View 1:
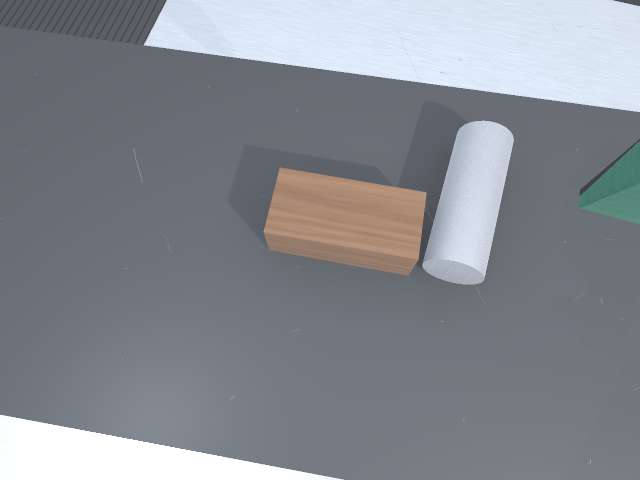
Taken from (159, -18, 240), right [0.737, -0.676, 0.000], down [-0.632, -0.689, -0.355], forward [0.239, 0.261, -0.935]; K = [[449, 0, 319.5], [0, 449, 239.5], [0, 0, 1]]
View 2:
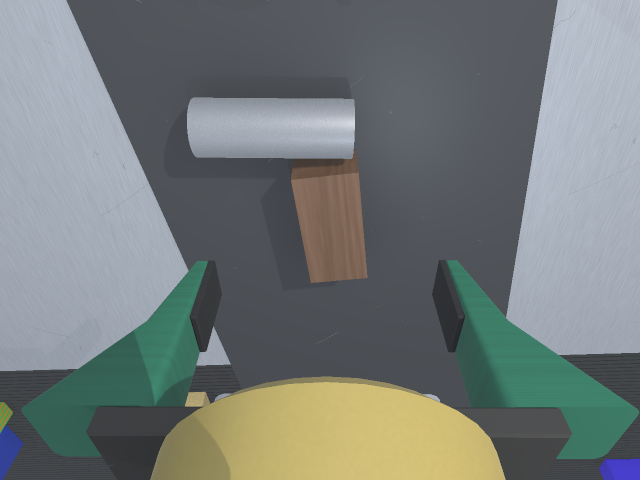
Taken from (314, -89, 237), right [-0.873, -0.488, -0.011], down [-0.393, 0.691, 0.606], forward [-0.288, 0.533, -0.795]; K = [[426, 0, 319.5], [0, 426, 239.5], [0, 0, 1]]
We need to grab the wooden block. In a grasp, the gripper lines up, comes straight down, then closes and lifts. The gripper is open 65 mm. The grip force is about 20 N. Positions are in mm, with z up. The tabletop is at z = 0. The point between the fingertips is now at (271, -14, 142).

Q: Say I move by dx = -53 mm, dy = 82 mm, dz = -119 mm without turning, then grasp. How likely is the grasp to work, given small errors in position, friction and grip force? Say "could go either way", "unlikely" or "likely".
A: likely
